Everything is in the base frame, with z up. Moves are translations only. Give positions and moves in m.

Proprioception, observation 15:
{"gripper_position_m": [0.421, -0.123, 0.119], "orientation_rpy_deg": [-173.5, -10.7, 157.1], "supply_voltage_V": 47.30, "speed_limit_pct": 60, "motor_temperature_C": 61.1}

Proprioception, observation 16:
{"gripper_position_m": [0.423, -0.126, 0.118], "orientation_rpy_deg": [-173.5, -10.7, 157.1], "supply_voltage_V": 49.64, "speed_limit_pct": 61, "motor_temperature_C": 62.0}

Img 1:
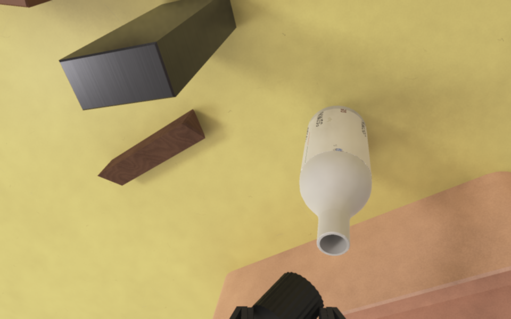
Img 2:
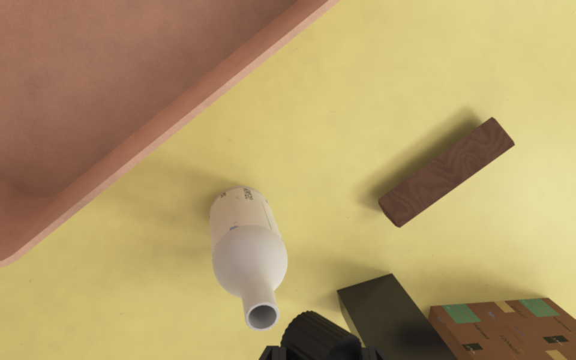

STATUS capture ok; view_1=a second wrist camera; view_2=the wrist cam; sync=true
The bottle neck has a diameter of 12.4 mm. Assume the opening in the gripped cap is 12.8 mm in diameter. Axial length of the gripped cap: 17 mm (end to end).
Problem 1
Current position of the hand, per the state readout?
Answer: [0.423, -0.126, 0.118]

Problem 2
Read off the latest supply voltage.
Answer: 49.64 V

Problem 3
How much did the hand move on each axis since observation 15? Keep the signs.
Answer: [0.002, -0.003, -0.001]

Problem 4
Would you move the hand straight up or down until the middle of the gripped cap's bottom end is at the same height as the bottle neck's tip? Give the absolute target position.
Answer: [0.423, -0.126, 0.098]
